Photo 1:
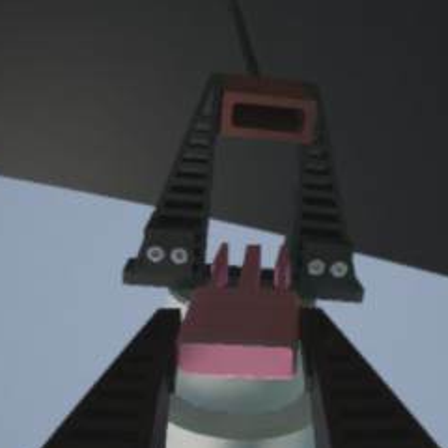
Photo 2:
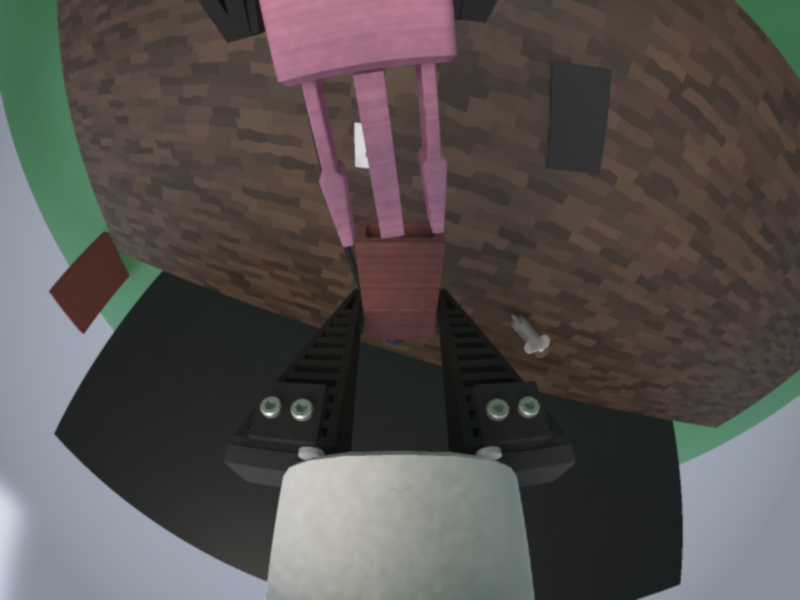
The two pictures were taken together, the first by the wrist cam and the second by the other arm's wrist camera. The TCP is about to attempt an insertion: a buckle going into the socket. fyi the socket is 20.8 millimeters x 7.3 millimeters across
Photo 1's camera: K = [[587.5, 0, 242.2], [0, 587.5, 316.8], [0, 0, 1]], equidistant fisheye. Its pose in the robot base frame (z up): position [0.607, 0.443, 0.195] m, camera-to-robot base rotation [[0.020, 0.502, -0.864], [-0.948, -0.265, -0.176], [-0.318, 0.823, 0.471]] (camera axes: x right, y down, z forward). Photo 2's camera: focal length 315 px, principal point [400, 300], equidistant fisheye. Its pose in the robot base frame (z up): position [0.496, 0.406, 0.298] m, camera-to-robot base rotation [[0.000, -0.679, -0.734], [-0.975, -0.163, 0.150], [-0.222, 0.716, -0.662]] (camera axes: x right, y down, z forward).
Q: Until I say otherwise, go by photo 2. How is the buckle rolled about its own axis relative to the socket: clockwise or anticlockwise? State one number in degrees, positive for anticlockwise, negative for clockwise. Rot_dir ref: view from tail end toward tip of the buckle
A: +6

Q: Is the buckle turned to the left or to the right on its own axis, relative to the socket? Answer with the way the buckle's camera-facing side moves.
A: Right

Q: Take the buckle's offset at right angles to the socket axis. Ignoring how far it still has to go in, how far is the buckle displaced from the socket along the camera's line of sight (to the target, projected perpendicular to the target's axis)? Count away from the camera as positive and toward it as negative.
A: -32 mm

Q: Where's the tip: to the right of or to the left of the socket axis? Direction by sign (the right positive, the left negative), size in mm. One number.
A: -2

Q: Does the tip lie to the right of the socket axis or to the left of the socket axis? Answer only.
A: Left

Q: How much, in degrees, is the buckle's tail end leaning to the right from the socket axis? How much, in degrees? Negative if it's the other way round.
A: -6

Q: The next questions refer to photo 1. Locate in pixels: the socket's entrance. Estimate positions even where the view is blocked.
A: [268, 117]

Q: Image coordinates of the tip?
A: [254, 254]

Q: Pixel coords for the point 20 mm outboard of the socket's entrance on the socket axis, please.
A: [273, 132]

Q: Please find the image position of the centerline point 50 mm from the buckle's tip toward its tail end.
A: [236, 359]

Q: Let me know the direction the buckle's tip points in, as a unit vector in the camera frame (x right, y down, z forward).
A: [0.09, -0.49, 0.87]

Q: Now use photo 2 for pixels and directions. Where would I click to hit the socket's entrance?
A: [400, 230]

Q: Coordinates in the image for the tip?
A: [391, 229]

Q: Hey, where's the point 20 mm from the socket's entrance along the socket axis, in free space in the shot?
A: [400, 169]

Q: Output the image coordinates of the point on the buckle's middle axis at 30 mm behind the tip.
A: [365, 52]

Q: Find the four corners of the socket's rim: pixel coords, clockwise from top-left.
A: [366, 224], [433, 224], [435, 237], [364, 237]

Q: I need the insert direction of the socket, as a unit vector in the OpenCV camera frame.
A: [0.00, 0.68, 0.74]

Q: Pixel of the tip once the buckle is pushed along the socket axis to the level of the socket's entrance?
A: [393, 313]

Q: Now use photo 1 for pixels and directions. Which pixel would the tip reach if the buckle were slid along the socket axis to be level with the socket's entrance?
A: [251, 223]
